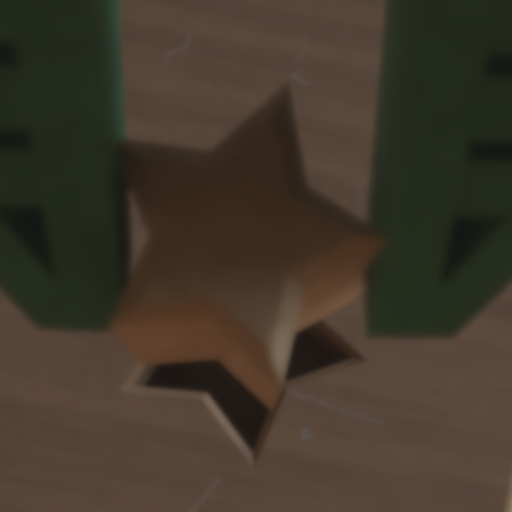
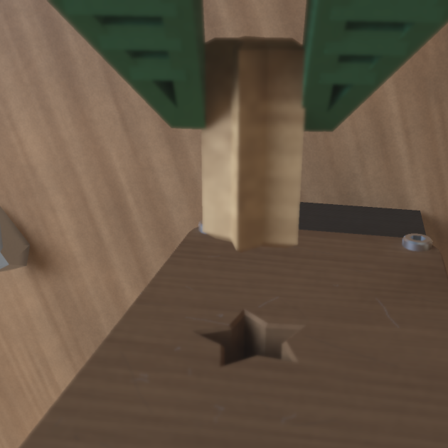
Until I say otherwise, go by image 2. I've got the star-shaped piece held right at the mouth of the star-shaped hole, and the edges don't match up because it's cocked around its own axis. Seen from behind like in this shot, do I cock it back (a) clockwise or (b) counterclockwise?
a
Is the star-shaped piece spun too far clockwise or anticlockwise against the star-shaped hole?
anticlockwise
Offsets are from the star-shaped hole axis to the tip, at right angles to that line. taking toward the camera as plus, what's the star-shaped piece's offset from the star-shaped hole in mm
+1.0 mm
